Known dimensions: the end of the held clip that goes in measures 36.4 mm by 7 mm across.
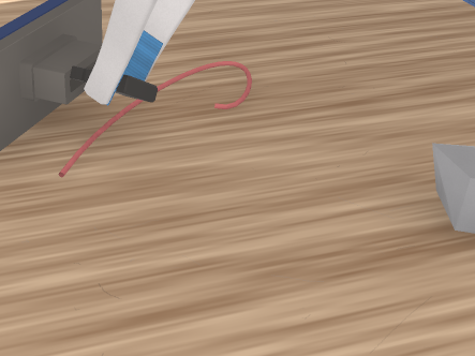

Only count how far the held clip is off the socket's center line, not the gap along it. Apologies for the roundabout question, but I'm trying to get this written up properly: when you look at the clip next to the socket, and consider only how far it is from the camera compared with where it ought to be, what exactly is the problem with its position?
It's too close to the camera
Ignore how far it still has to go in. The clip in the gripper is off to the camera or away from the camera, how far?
To the camera, 2.8 mm.
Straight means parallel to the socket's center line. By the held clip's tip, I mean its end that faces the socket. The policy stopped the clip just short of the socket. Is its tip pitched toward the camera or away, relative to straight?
Its tip is pitched away from the camera.
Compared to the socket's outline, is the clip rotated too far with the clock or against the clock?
with
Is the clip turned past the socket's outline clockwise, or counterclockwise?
clockwise
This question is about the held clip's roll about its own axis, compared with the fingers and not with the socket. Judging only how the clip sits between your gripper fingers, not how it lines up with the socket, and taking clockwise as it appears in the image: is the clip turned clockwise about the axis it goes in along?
Yes
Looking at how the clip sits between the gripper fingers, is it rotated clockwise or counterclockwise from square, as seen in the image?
Clockwise
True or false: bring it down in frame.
False
